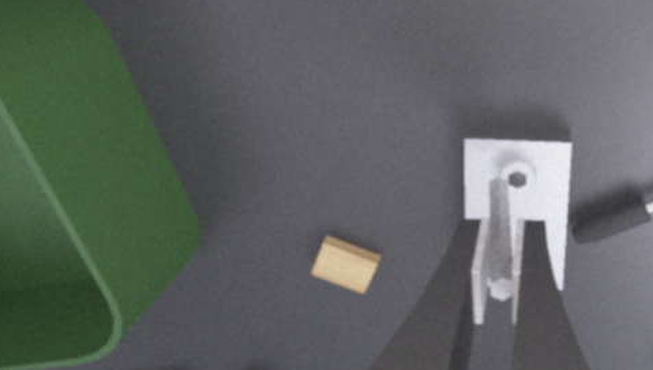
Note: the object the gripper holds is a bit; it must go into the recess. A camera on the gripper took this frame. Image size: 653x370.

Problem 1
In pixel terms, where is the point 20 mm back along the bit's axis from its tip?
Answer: [500, 225]
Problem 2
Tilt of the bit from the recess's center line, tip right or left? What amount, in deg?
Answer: 6° left
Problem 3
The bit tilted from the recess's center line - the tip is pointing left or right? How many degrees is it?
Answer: 6° left
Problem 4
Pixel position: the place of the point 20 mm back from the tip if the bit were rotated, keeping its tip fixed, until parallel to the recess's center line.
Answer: [492, 224]
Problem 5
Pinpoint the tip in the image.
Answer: [498, 184]
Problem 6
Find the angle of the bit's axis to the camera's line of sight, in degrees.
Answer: 34
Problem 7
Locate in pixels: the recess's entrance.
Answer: [517, 179]
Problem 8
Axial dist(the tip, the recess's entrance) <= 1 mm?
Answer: no
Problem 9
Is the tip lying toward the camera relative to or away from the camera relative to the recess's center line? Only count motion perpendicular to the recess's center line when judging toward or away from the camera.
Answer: toward
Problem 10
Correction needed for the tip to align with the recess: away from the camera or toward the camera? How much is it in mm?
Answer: 2.9 mm away
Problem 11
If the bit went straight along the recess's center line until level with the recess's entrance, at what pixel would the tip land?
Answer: [500, 170]
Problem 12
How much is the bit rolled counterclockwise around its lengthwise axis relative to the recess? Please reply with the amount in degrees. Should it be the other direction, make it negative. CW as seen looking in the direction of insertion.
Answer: +2
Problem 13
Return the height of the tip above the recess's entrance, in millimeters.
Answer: 8.6
